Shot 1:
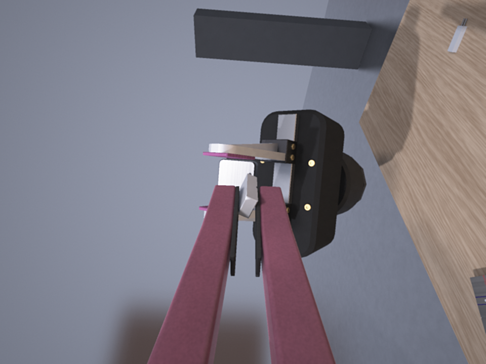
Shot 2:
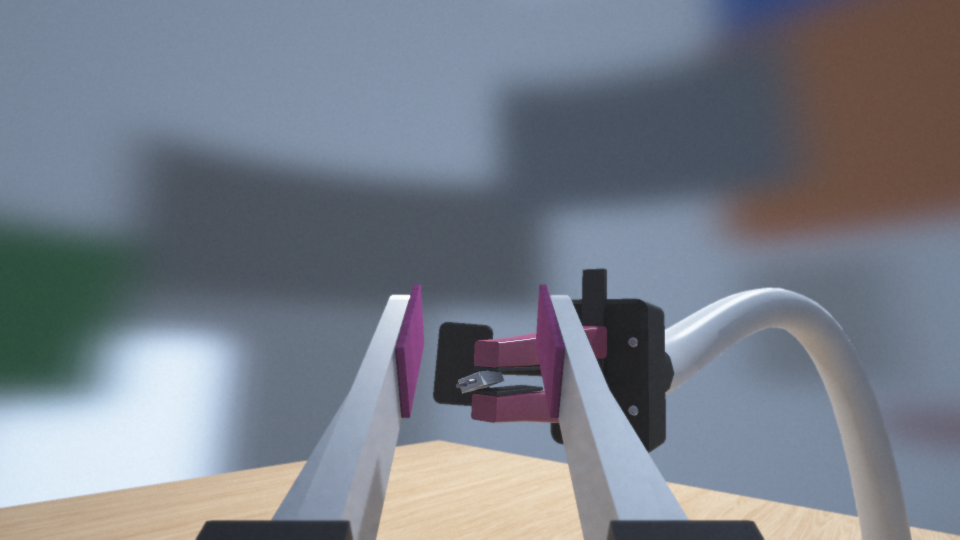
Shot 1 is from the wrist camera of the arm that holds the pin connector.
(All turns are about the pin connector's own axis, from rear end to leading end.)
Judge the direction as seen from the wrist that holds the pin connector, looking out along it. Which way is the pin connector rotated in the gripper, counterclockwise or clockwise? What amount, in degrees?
23° clockwise
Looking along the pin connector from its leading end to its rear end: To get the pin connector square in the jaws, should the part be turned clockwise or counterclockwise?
clockwise
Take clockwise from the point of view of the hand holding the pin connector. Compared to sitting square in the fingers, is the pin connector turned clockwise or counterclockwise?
clockwise
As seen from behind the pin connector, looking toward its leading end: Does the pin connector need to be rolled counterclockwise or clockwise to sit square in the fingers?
counterclockwise
